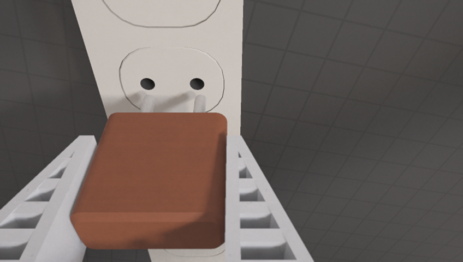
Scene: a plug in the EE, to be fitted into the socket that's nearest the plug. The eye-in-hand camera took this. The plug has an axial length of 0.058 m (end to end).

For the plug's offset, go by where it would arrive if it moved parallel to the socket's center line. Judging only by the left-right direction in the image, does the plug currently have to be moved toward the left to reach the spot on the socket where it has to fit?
Yes
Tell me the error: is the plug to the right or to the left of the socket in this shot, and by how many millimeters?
To the right, 2.1 millimeters
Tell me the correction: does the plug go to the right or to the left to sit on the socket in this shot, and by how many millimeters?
To the left, 2.1 millimeters
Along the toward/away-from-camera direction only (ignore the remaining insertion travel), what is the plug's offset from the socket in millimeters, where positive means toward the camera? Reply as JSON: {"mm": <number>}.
{"mm": -1.3}
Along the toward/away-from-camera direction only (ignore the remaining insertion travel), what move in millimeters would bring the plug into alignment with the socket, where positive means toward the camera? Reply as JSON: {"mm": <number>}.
{"mm": 1.3}
